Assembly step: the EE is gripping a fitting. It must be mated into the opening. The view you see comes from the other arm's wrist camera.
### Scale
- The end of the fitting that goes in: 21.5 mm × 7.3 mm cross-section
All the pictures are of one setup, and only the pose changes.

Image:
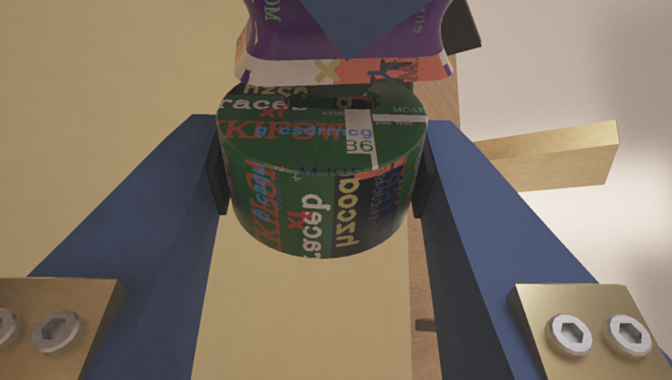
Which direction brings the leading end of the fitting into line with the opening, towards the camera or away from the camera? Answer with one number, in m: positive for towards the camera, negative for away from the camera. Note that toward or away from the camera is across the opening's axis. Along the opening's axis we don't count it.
+0.0018
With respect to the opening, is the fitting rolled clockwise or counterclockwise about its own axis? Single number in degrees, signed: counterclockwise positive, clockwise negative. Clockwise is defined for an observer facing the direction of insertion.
+7.8

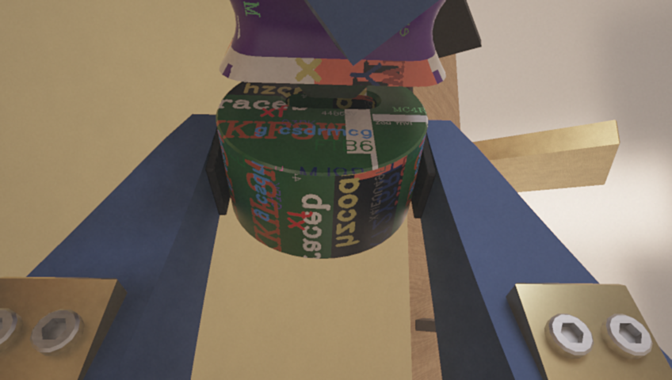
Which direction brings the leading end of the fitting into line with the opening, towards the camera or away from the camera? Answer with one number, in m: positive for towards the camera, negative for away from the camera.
0.0000
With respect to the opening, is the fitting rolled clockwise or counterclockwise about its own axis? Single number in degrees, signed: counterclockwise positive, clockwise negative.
0.0
